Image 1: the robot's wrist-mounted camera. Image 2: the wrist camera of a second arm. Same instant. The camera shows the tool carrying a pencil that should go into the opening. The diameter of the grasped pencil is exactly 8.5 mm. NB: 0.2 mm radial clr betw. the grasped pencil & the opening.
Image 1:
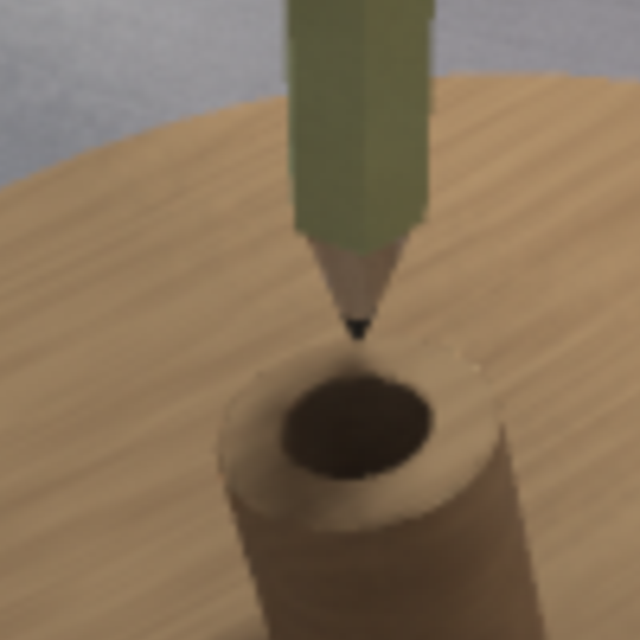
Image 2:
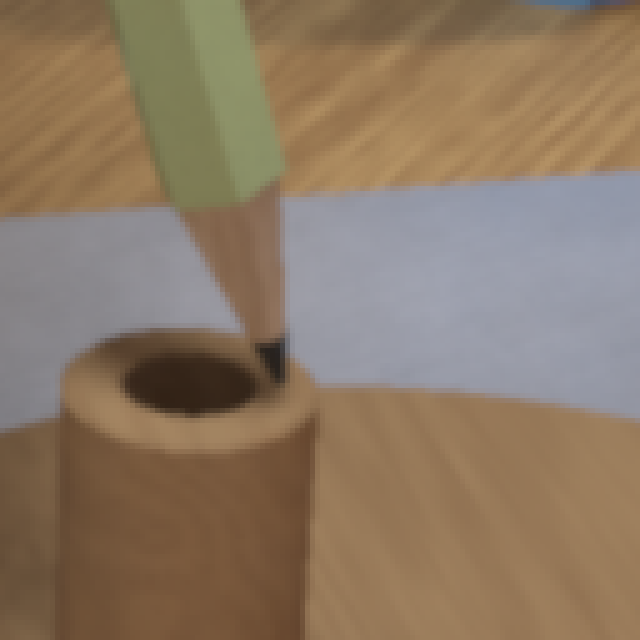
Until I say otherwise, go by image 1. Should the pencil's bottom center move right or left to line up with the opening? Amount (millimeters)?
1.3 mm left
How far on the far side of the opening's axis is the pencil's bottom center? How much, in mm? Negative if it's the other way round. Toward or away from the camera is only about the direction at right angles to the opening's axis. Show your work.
Image 1: bottom at (357, 335), opening at (356, 425)
Image 2: bottom at (281, 381), opening at (188, 382)
Let g be the gap along the axis, d the offset away from image 1's camera, and s the offset to the right in image 1
s ≈ 1.3 mm
In image 1 it looks 5.7 mm out along the axis: 0.71 g + 0.7 d = 5.7
In image 2 it looks 6.0 mm across the axis (right is positive): 0.98 d - 0.18 s = 6.0
Solving: g = 1.8 mm, d = 6.4 mm
Final answer: 6.4
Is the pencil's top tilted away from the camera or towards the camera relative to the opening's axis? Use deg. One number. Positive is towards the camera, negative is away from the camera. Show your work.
If it were straight, the pencil would be seen about 47° from end-on
It's seen about 32° from end-on
Its top leans 47 - 32 = 15° towards the camera, so its bottom points away from the camera
Final answer: 15
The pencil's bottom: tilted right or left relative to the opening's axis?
Left
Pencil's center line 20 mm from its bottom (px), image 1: (357, 152)
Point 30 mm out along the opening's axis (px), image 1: (267, 49)
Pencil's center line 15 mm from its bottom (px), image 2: (224, 183)
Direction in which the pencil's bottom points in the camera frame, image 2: [0.31, 0.85, 0.42]
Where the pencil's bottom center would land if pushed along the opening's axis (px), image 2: (280, 404)
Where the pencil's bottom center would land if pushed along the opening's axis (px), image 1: (361, 354)
